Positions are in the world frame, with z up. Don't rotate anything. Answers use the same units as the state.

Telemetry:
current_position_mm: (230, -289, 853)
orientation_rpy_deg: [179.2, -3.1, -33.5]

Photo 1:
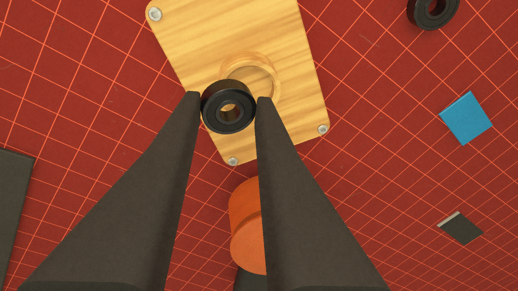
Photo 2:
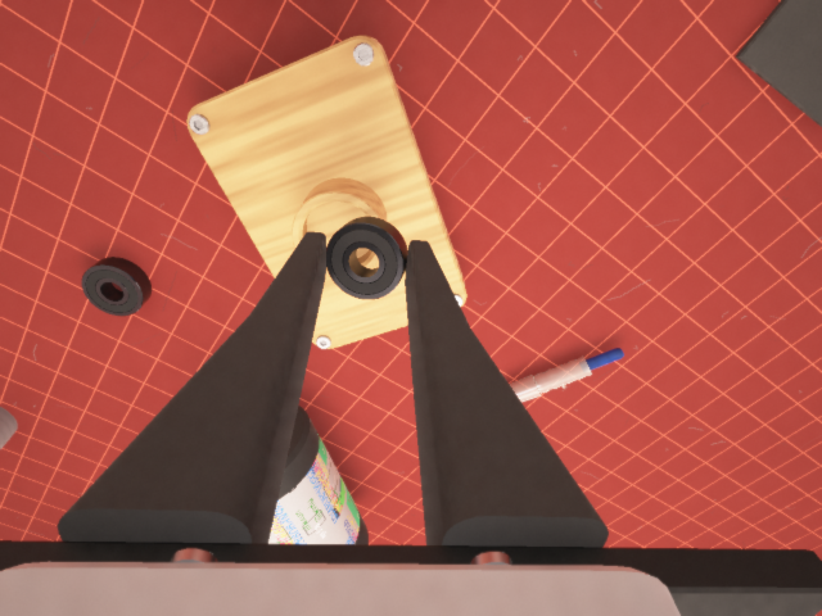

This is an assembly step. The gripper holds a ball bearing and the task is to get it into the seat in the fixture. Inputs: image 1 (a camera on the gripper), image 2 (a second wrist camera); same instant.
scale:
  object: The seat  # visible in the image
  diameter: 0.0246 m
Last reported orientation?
[179.2, -3.1, -33.5]
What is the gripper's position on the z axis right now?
853 mm
